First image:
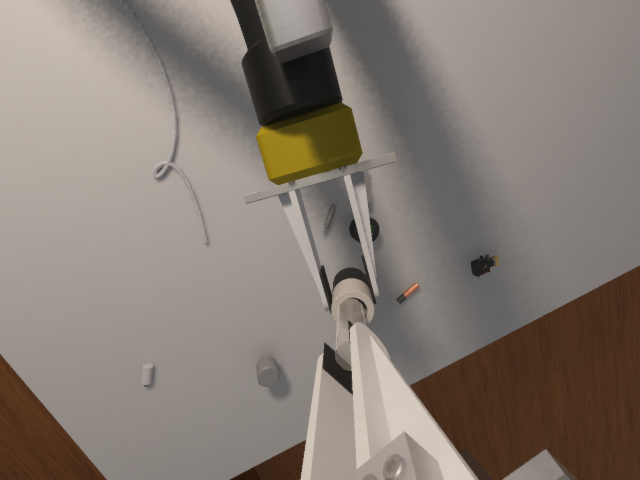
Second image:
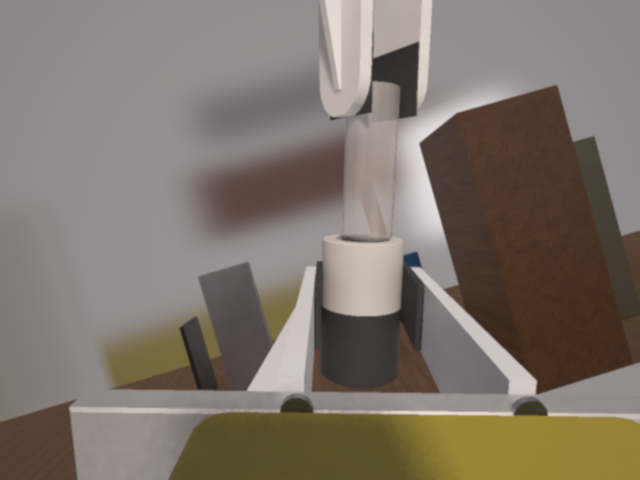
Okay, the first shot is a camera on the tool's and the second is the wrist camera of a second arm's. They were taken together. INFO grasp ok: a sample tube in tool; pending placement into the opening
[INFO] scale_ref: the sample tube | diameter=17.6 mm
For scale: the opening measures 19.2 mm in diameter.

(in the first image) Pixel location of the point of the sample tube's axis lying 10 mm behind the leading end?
[350, 317]
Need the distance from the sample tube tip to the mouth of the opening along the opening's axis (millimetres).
0.4 mm
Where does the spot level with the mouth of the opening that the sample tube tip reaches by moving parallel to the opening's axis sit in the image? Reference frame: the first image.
[350, 309]
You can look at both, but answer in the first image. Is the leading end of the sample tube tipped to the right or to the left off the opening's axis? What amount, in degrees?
right, 1°
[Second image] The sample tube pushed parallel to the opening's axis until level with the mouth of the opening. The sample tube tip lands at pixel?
[366, 239]
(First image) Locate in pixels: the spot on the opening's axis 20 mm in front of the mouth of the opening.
[354, 325]
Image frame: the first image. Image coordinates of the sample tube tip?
[350, 309]
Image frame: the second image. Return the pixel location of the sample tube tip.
[366, 238]
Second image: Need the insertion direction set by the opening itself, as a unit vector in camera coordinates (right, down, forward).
[-0.02, 0.99, 0.15]
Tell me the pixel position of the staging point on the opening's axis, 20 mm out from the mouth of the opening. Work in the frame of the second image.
[364, 181]
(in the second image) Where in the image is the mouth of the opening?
[362, 238]
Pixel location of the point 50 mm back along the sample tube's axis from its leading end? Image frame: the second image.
[373, 90]
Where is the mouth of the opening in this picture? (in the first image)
[352, 311]
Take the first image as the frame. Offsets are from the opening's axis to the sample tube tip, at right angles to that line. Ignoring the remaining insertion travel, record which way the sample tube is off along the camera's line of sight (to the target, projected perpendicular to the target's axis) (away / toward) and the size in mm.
Toward, 1.1 mm
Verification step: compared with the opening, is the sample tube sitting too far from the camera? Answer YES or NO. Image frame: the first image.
NO
